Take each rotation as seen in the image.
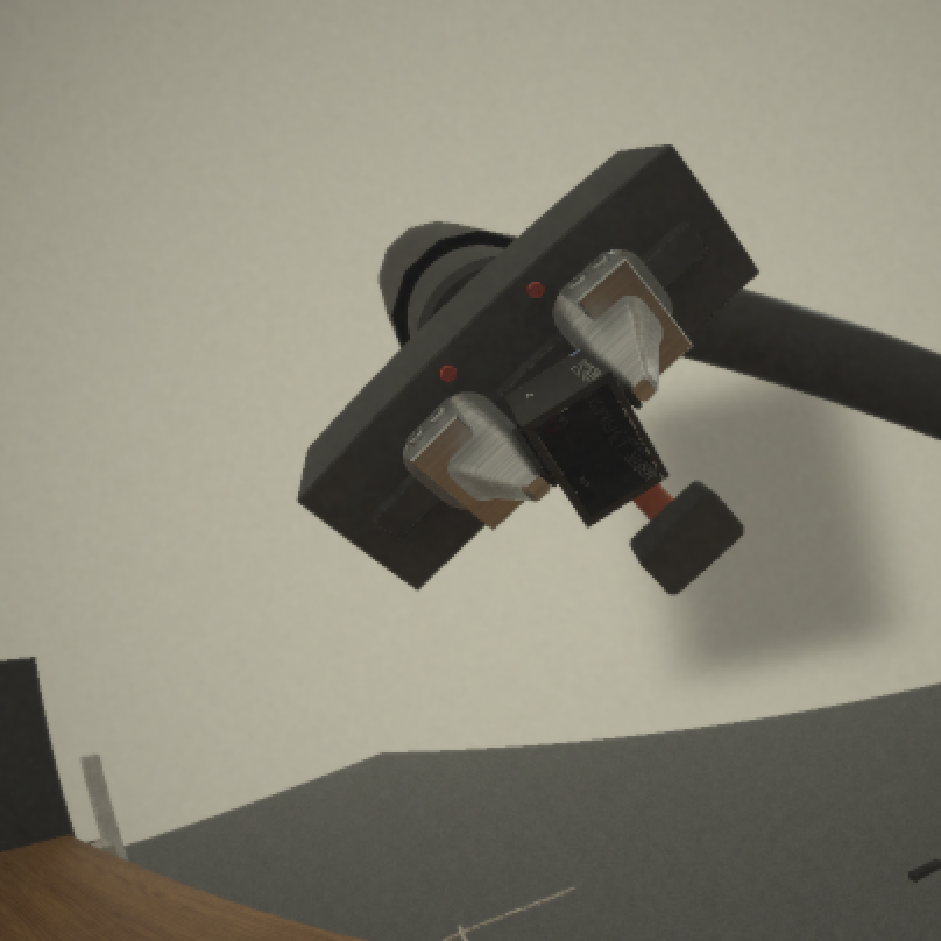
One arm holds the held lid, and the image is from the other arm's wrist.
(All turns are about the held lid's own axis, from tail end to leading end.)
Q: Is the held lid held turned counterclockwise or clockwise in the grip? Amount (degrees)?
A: Clockwise, 11.3°
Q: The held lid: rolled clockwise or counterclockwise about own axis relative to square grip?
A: Clockwise
